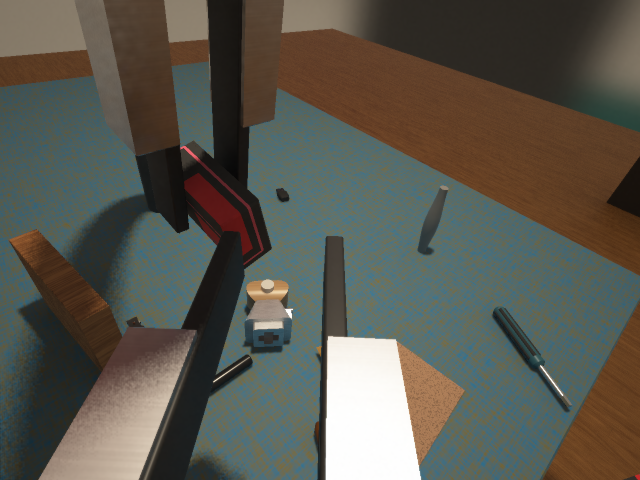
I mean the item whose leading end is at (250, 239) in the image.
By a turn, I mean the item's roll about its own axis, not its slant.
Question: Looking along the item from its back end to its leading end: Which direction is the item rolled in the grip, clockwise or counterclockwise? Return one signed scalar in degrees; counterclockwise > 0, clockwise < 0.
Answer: -16
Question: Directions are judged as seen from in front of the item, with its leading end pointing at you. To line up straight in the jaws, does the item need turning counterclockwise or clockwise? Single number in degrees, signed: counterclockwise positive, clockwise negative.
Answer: -16
